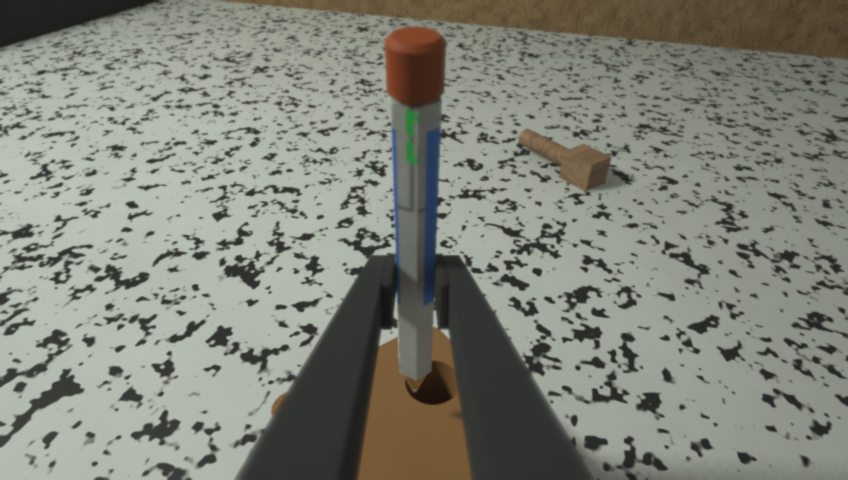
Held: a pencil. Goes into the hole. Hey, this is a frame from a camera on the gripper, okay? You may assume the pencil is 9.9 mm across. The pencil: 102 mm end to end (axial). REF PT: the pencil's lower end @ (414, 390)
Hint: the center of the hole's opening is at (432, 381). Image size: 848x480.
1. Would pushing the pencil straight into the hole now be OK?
Not yet. Swing the pencil's rear end 5° away from the camera, pivoting on its lower end. Move the pencil 5.3 mm right and 11.9 mm away from the camera. Then push it straight in.
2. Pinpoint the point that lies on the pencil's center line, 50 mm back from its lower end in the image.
(415, 267)
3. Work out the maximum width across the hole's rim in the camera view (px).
55 px
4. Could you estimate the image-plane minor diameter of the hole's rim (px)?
44 px
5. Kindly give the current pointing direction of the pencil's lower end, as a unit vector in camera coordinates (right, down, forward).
[-0.01, 0.75, 0.66]
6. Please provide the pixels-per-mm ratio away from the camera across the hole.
2.5
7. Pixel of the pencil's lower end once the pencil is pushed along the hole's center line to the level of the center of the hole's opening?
(414, 413)
